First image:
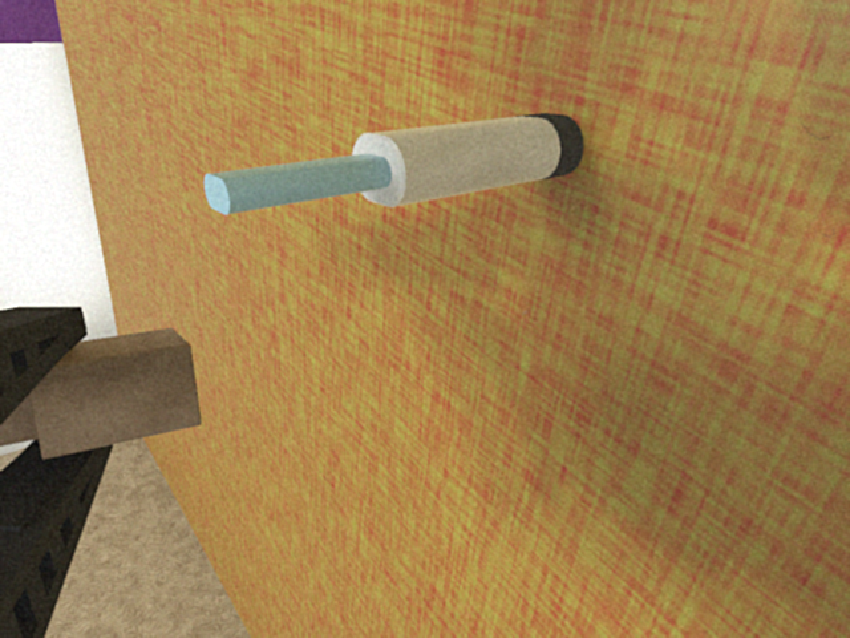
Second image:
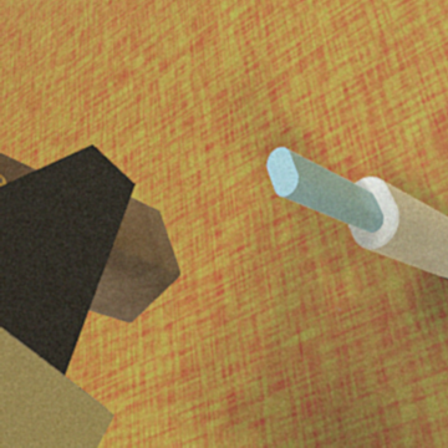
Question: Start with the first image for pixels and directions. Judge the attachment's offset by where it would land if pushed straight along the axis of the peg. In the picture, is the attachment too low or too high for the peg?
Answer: It's too low in the picture.
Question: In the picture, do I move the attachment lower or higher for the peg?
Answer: Move it higher in the picture.
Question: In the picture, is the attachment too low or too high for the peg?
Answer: It's too low in the picture.
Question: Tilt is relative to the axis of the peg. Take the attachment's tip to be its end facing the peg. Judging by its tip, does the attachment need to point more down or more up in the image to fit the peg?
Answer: up
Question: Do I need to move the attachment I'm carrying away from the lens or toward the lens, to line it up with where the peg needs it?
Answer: I need to move it toward the lens.
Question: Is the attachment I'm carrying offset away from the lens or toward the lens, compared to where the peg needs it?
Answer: It's offset away from the lens.
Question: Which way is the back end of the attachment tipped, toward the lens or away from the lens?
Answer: Away from the lens
